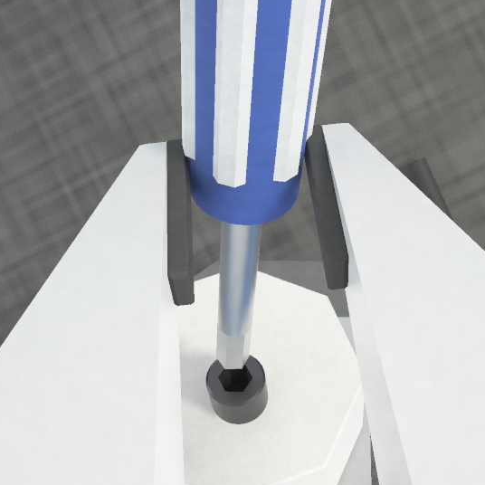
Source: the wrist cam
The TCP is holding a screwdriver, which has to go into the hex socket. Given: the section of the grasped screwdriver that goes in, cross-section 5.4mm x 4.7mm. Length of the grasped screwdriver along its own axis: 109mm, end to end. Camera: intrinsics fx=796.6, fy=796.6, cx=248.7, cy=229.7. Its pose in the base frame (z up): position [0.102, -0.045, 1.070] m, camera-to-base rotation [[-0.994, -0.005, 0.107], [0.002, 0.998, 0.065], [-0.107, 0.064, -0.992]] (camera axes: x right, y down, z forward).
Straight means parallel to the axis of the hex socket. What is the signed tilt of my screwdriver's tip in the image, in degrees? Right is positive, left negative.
-8.5°
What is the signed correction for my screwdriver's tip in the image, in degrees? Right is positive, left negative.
8.5°
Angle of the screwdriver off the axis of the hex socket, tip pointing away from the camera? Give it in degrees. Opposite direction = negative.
-3.1
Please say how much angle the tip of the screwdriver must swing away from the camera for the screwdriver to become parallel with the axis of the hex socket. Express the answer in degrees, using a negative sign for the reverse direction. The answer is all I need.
3.1
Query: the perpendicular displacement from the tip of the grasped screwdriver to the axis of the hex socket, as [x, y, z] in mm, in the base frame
[-0.1, 0.9, 0.8]
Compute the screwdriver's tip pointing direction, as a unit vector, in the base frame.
[0.13, 0.71, -0.69]
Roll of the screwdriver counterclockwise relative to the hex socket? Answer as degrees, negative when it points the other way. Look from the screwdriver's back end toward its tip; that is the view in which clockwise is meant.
8.6
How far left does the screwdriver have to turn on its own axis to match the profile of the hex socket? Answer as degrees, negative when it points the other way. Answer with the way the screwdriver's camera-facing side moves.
8.6
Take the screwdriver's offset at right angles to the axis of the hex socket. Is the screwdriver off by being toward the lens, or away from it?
Away from the lens, 1 mm.
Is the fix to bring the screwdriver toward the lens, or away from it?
Toward the lens, 1 mm.
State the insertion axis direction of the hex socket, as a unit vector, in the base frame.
[0.00, 0.65, -0.76]
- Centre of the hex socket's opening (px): (235, 377)
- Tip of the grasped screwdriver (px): (232, 357)
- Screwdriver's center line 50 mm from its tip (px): (248, 123)
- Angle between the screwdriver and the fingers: 88.7 deg
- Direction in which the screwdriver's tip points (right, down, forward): [-0.05, 0.67, 0.74]
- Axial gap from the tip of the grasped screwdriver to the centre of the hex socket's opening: 5 mm
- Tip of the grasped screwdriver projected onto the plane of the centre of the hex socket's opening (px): (235, 371)
